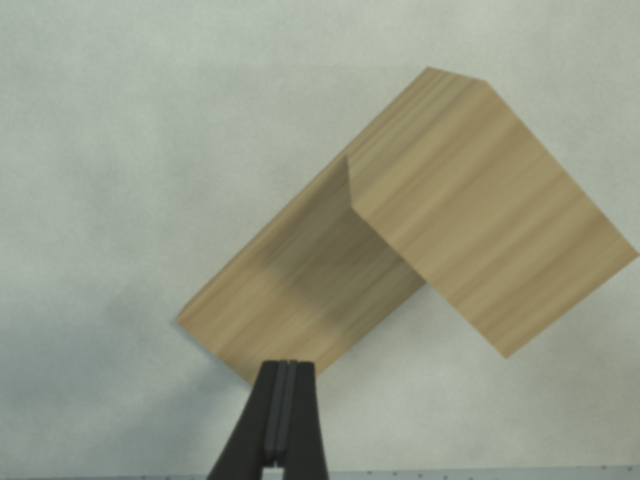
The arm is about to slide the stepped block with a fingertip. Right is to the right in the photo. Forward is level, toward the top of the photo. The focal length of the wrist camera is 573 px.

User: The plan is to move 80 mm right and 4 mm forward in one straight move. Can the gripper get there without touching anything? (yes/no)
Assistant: yes
